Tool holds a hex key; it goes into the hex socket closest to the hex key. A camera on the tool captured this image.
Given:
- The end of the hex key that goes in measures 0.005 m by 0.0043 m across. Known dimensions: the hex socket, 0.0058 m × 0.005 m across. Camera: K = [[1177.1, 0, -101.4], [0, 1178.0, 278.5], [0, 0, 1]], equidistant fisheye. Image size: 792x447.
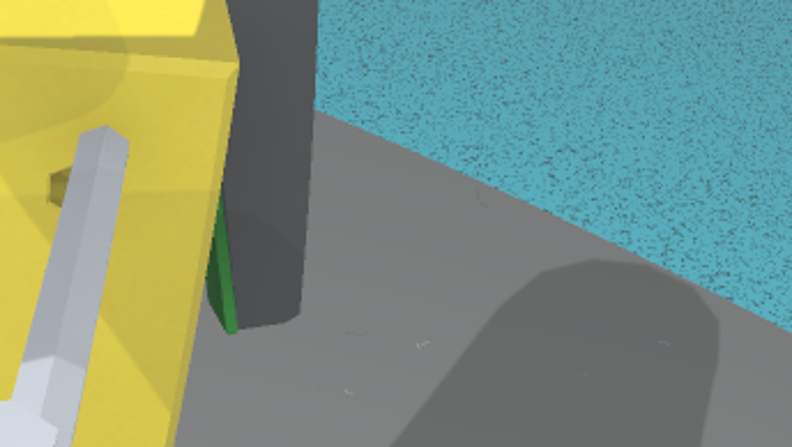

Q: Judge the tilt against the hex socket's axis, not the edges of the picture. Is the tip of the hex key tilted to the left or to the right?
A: The tip is tilted to the right.
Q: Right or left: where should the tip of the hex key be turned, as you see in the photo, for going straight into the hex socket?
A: left
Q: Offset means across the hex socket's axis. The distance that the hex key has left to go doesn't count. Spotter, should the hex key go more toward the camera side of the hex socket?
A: No
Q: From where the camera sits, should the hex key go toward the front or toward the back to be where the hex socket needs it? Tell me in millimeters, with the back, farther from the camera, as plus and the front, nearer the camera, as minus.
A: +5.3 mm
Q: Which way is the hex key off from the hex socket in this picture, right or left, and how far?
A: Right, 2.3 mm
